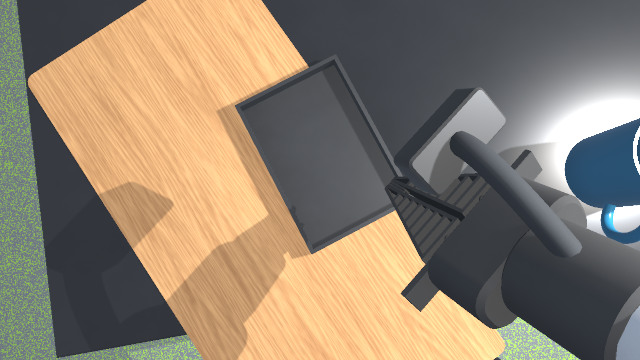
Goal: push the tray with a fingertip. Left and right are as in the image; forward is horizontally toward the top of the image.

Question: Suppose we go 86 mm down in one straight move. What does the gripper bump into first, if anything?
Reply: The tray
